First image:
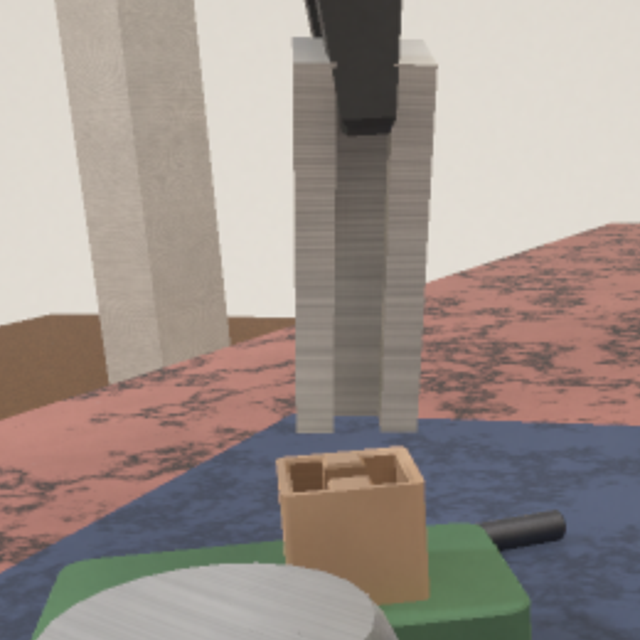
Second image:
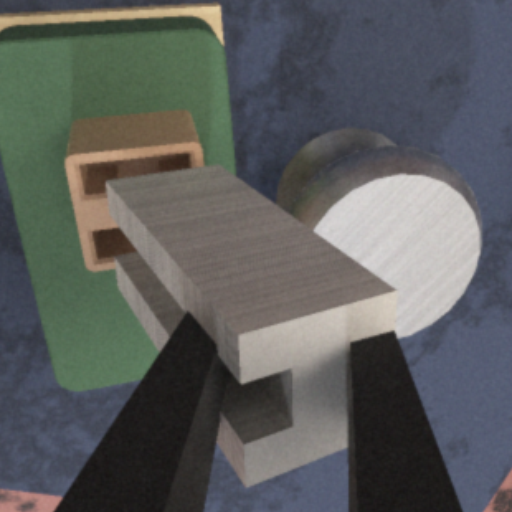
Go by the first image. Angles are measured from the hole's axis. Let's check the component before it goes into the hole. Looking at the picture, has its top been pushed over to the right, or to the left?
Right

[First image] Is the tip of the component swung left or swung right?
It's swung left.

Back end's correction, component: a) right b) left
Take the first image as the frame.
b

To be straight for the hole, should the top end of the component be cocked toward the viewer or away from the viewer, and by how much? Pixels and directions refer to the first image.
Away from the viewer, 14.0°

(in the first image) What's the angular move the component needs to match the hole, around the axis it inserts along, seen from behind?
3.3 degrees counterclockwise

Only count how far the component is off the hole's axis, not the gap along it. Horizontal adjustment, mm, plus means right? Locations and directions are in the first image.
-3 mm

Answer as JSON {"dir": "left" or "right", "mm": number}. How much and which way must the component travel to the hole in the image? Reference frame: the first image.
{"dir": "left", "mm": 3}

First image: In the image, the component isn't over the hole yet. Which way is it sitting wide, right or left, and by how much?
Right, 3 mm

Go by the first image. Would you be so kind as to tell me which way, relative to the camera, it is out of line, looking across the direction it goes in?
Toward the camera
